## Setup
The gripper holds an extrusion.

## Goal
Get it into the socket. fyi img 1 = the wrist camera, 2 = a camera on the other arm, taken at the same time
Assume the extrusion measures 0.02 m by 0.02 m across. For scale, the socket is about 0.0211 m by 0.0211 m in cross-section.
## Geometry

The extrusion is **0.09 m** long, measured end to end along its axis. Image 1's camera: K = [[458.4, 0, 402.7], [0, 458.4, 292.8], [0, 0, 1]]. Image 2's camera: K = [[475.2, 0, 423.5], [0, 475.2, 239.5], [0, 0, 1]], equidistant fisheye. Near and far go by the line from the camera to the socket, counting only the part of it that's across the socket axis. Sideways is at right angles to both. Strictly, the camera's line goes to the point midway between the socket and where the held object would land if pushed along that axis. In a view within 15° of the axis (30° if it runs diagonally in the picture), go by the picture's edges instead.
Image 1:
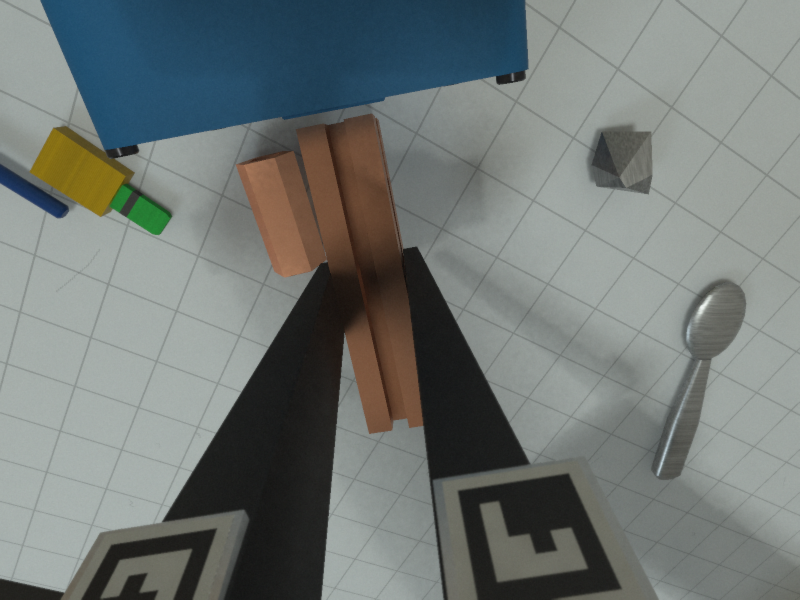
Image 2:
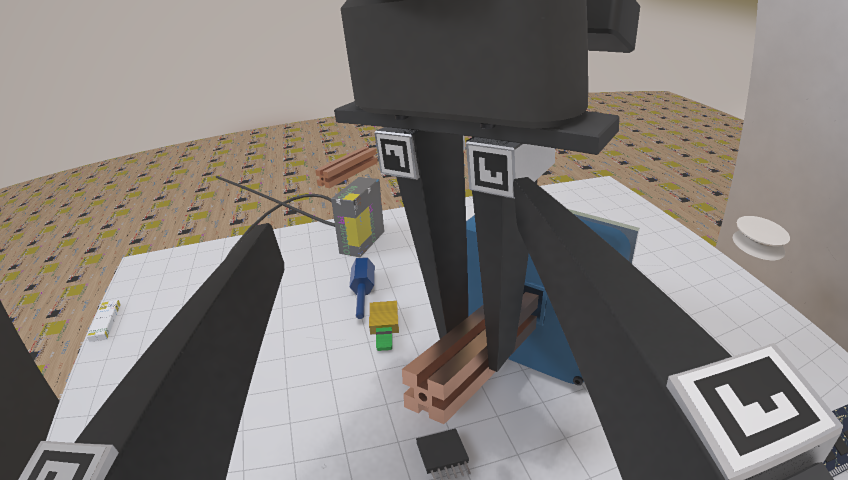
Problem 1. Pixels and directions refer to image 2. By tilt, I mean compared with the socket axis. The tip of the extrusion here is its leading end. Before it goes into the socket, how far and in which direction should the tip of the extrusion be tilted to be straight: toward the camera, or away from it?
8° toward the camera
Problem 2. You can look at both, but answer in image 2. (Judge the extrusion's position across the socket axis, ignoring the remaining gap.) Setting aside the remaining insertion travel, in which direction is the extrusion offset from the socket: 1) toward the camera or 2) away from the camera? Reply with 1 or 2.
2
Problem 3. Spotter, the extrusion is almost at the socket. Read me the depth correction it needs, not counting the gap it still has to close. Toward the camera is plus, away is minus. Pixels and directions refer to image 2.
+2 mm
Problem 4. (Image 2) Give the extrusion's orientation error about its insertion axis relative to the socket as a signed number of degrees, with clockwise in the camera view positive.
-5°
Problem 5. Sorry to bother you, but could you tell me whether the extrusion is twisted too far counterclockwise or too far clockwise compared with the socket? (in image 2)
Counterclockwise
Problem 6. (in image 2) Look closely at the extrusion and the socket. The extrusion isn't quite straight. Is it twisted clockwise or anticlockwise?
anticlockwise
